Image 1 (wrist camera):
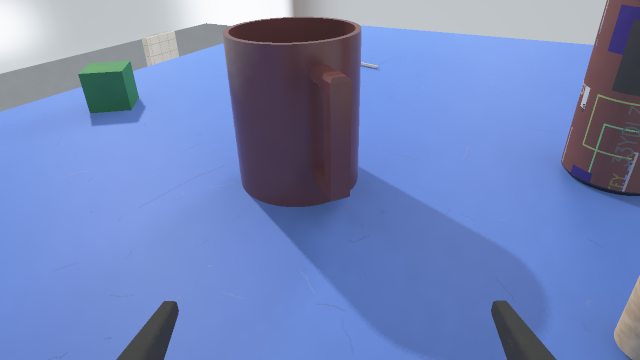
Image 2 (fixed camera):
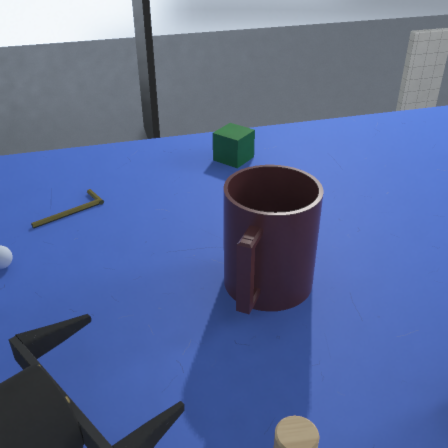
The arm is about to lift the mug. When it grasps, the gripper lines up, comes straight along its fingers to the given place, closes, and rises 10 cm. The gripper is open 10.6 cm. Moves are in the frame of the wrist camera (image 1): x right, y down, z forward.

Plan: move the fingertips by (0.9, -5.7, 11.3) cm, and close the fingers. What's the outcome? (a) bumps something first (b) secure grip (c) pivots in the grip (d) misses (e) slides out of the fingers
b

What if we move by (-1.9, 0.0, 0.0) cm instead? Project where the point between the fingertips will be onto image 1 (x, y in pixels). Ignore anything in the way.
(277, 306)

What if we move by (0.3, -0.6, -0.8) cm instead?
(343, 293)
